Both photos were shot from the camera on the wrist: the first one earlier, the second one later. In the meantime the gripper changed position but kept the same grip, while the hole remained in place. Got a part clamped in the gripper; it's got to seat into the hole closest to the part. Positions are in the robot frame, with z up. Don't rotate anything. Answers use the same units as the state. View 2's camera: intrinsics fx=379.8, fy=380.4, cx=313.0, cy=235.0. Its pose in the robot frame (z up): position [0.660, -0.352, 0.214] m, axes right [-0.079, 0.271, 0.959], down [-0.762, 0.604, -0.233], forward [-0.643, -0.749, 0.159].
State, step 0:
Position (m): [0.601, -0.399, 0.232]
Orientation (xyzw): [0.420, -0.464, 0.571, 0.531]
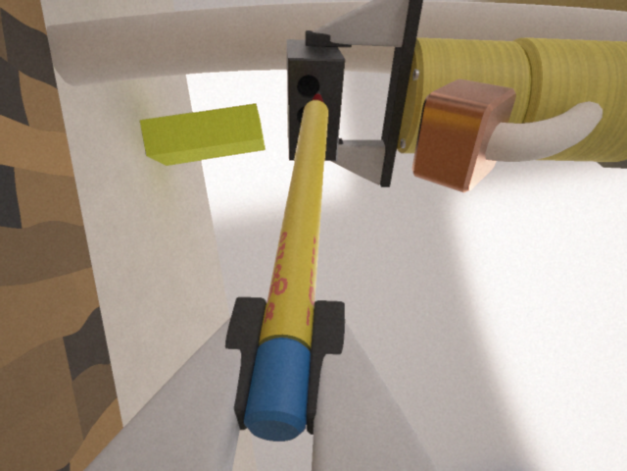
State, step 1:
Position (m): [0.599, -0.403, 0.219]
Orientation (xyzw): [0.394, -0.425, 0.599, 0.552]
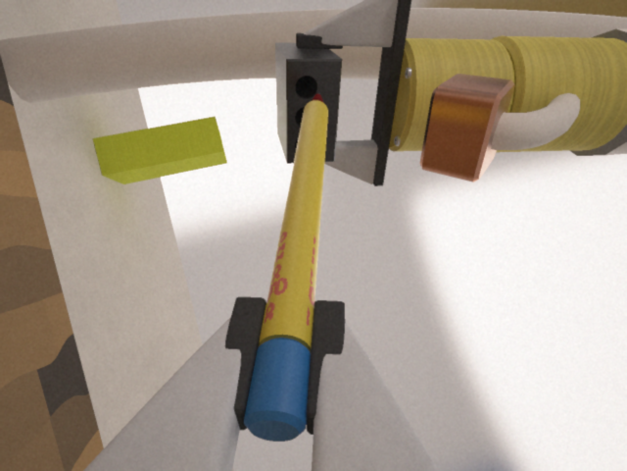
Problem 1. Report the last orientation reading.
[0.394, -0.425, 0.599, 0.552]

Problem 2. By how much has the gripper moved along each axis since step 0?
[-0.002, -0.004, -0.013]

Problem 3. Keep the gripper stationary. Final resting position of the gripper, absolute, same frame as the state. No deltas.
[0.599, -0.403, 0.219]
